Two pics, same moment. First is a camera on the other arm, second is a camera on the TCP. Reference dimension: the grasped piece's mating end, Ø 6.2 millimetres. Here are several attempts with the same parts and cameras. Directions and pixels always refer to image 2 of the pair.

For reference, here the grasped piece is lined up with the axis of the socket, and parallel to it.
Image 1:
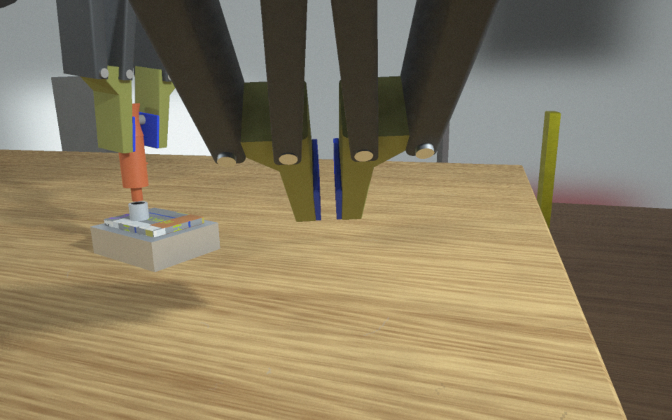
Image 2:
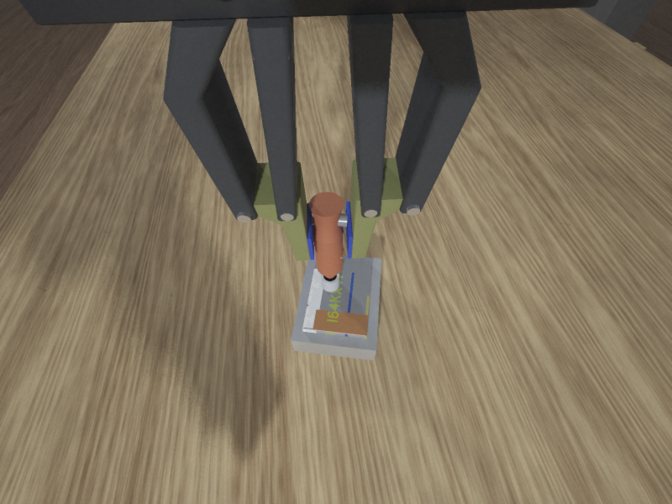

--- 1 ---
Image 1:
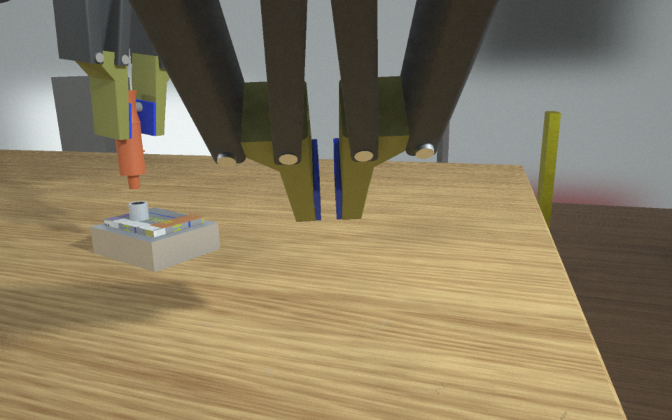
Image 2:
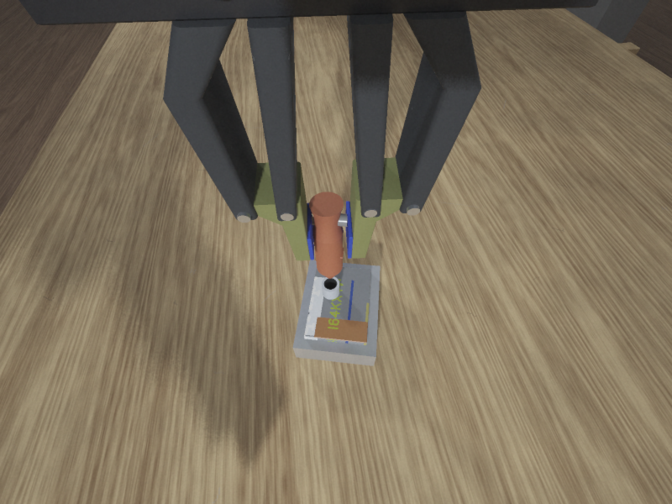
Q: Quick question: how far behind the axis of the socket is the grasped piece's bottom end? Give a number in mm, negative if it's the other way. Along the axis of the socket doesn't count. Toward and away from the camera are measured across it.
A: 1.3

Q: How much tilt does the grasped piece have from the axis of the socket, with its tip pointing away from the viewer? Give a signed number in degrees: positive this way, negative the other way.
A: -0.1

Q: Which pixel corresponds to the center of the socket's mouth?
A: (330, 283)

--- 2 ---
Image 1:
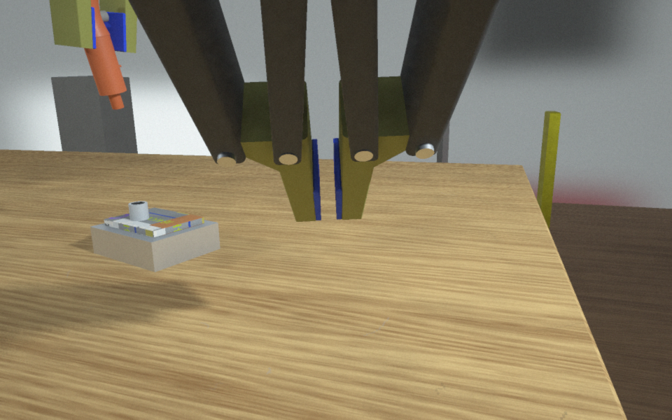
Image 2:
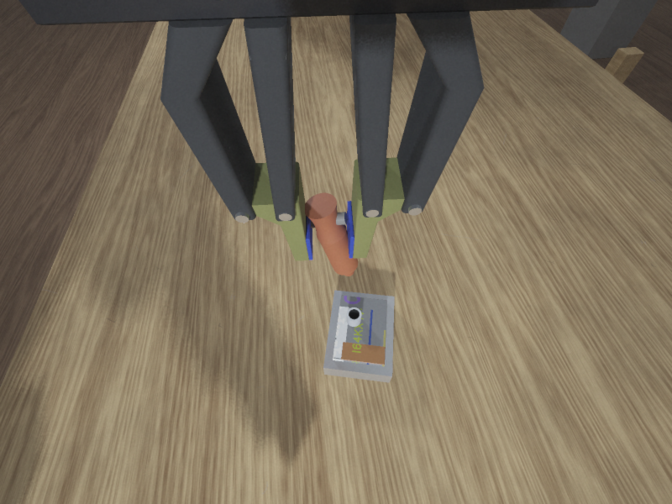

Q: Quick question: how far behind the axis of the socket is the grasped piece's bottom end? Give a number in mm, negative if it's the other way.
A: 0.5

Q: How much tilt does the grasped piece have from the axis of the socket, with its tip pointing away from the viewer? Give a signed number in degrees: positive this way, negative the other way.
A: 1.6

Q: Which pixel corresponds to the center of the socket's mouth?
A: (354, 314)

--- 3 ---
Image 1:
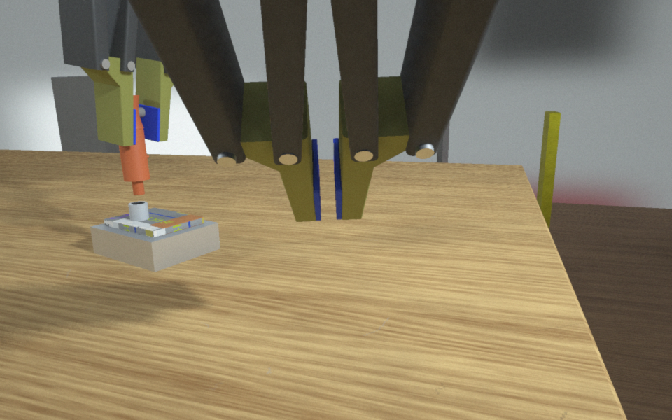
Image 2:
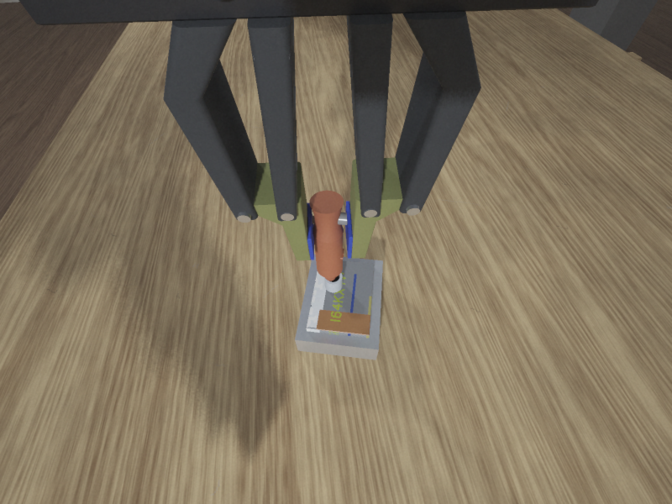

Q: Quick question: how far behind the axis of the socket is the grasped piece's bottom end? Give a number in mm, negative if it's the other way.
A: -3.8

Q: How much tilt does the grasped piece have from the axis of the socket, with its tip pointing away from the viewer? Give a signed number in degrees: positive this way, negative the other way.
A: -1.9

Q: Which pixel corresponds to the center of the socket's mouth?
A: (333, 276)
